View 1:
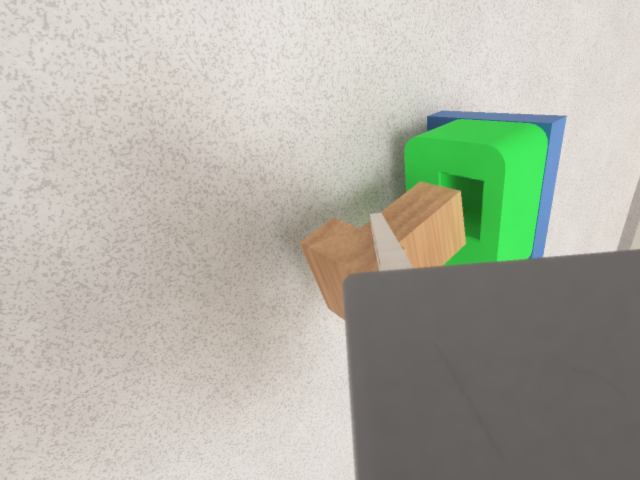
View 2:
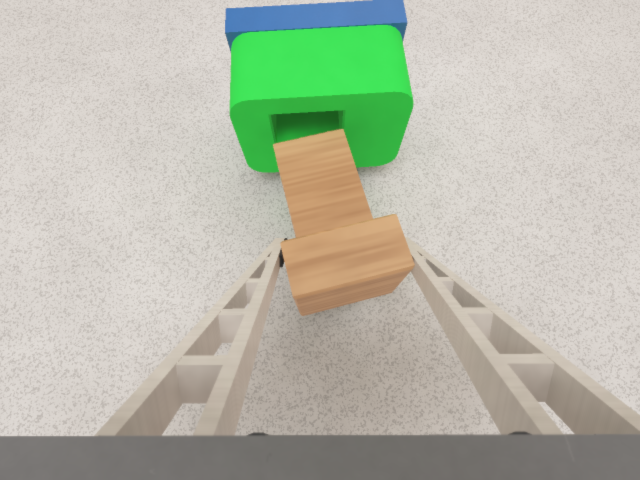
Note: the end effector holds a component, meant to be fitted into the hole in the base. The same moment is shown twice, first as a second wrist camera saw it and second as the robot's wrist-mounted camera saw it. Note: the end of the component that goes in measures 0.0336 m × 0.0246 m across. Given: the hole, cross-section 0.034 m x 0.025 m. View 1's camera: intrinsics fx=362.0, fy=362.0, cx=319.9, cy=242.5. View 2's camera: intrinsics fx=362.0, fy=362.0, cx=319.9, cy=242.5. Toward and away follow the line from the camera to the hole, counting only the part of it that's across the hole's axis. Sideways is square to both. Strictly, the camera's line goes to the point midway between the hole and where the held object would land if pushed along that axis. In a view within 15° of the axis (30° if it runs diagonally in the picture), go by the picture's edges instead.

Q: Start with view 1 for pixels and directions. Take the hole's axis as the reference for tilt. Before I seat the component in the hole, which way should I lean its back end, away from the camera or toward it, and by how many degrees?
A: Toward the camera, by 7.5 degrees.
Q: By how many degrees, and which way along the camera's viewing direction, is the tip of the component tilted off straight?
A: 7.5° toward the camera
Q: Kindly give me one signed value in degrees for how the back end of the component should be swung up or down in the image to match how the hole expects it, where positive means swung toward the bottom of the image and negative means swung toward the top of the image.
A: -8.1°
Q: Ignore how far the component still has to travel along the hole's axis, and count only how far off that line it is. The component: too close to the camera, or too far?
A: Too far
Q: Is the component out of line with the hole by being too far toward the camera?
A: No
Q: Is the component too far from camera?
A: Yes
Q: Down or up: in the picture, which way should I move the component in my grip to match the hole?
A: down
